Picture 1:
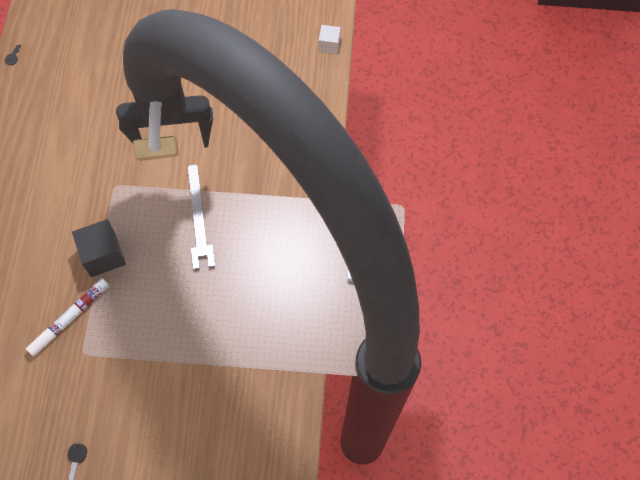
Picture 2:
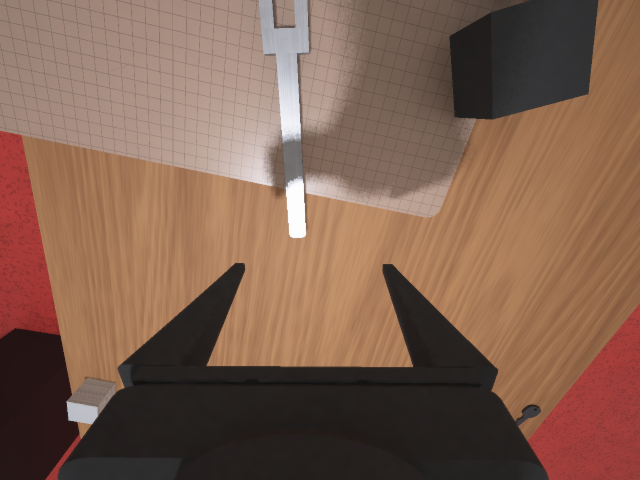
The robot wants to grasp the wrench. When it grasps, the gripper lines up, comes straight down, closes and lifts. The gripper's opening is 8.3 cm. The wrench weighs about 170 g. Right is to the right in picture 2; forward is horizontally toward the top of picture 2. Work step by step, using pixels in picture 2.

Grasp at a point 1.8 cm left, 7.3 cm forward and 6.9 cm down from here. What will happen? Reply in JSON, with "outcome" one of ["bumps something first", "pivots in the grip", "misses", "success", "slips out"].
Open fingertips: [232, 129] and [348, 130]
Their height above the table: 1.6 cm
Way in: clear.
Between the pads: nothing. They close 0.8 cm short of it.
Answer: {"outcome": "misses"}
